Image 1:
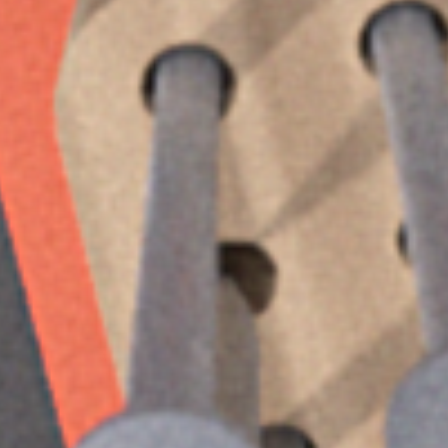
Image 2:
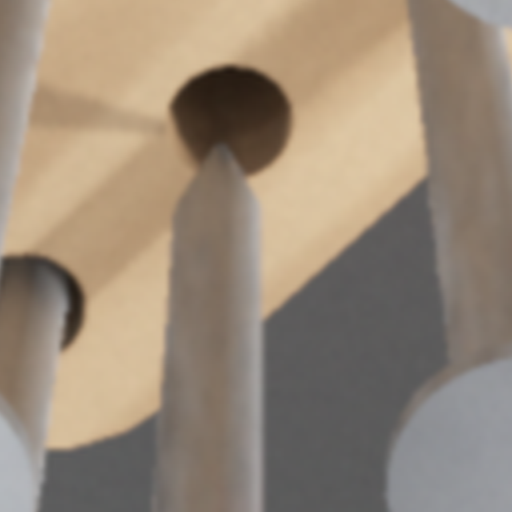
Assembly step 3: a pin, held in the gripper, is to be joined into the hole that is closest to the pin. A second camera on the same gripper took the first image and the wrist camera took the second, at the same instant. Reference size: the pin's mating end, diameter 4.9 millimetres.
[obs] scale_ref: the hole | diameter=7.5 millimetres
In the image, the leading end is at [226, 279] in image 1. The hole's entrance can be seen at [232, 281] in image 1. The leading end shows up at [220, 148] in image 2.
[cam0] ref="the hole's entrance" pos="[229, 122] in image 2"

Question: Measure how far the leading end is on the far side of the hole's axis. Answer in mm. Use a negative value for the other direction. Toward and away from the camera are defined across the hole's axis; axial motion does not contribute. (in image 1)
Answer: -0.9
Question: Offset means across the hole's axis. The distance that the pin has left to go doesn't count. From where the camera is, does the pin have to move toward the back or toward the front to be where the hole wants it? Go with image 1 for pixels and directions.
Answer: back
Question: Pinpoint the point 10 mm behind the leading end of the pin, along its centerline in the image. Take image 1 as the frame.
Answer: [225, 351]
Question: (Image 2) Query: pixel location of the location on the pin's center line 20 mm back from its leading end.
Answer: [212, 353]
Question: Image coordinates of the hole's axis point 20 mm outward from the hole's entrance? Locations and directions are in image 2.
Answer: [223, 320]
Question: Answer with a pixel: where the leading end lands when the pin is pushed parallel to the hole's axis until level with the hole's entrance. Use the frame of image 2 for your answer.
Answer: [220, 137]
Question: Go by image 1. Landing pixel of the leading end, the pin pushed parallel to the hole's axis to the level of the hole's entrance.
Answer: [226, 270]
